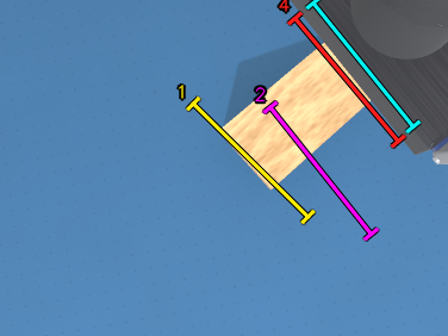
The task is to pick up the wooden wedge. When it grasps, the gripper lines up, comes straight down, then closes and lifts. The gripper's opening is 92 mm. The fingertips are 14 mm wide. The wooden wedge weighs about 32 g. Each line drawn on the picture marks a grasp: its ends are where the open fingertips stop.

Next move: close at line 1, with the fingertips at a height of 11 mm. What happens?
It's held firmly, and lifts cleanly.
